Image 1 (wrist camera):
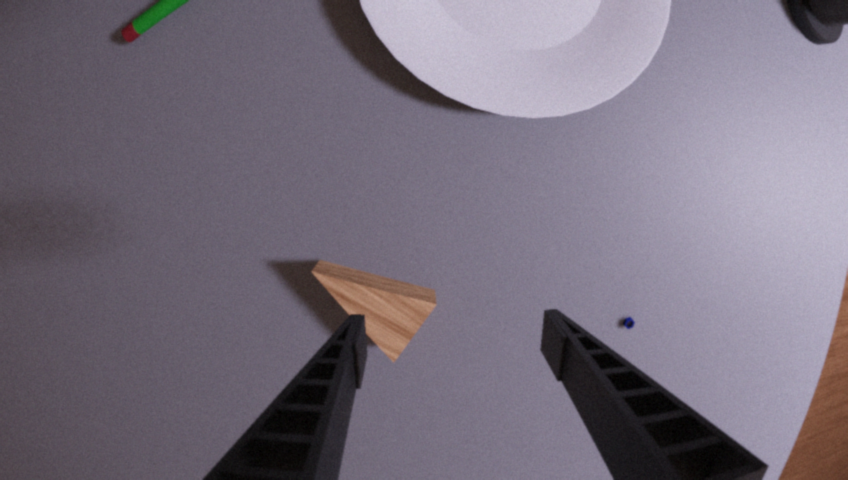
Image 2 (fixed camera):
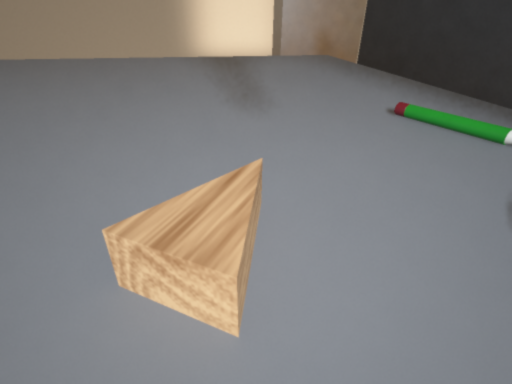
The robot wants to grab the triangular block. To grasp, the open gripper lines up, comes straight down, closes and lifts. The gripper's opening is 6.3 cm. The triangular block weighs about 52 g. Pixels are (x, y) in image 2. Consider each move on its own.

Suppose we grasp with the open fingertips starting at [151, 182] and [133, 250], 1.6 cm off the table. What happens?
A finger hits the triangular block on the way in.

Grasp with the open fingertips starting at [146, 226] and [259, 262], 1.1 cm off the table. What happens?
It's held firmly, and lifts cleanly.

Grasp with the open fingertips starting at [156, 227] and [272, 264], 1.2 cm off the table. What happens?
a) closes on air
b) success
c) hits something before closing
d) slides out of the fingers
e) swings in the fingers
b
